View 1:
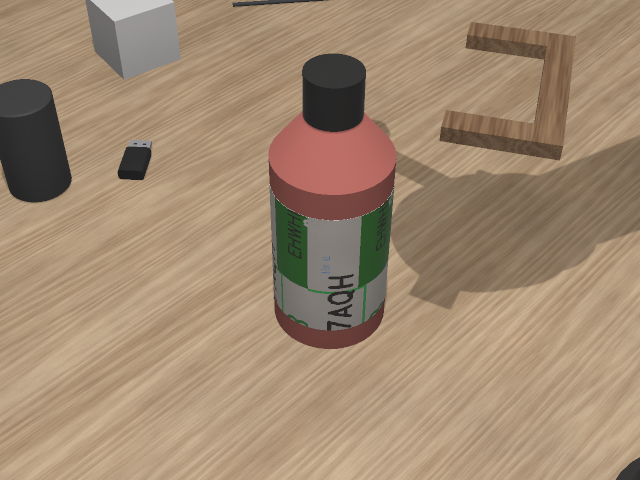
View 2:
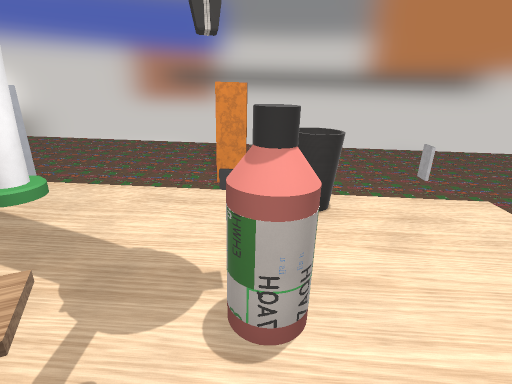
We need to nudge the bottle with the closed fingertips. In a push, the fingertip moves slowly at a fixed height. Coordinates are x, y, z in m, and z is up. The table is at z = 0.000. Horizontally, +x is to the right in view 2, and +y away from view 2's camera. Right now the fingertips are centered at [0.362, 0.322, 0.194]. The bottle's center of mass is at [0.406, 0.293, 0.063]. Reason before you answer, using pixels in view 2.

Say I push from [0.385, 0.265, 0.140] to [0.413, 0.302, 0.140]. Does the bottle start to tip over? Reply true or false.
Center of mass: [270, 240]
Path: [237, 134] to [285, 126]
The push is 0.140 m up, and the edge of the base is 0.030 m past the center of mass.
Tipping takes table friction over about 0.2, and most tables have more.
Answer: true
